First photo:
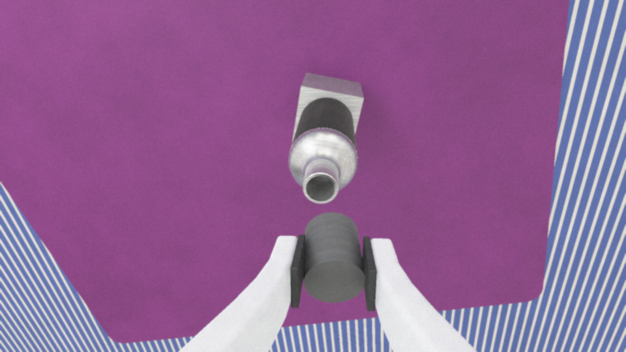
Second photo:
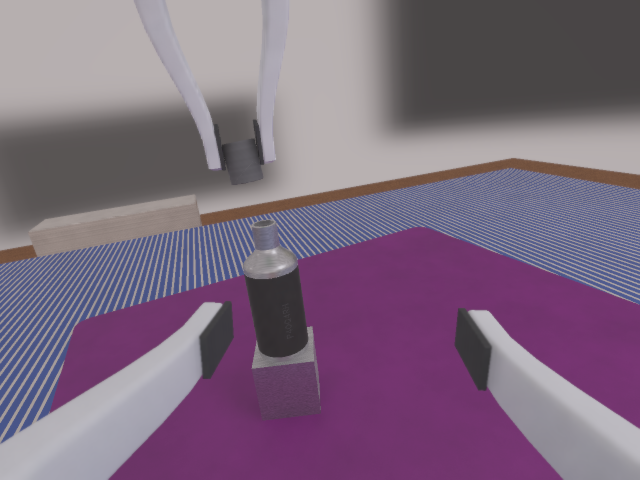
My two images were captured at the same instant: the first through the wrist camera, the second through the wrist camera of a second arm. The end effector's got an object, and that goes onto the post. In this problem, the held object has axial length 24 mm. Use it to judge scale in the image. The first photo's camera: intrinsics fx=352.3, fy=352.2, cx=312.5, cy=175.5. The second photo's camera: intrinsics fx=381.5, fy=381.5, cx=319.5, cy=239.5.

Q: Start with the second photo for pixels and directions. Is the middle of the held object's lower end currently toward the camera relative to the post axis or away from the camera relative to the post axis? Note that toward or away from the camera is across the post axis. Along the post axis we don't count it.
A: Away
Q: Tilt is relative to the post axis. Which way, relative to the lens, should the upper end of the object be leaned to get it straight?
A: Toward the lens
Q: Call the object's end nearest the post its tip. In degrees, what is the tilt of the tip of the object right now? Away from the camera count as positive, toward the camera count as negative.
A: -5.0°
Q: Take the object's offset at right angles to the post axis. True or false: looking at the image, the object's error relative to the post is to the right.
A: False
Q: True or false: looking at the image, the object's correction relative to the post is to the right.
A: True
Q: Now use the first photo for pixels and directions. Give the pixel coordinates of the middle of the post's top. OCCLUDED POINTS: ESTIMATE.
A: (320, 188)
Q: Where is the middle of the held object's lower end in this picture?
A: (331, 232)
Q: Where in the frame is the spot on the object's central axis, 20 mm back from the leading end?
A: (333, 272)
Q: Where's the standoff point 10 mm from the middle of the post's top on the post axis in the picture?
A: (319, 200)
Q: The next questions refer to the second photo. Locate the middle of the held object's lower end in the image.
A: (247, 181)
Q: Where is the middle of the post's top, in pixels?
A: (263, 223)
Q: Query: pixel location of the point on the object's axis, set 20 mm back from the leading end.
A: (239, 148)
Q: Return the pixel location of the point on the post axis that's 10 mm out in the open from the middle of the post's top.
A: (261, 208)
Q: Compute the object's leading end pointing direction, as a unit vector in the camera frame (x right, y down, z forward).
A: [0.19, 0.94, 0.27]
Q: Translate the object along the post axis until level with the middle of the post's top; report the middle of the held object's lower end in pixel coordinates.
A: (255, 223)
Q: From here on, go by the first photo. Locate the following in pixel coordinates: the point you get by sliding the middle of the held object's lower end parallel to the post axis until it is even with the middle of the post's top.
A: (332, 196)
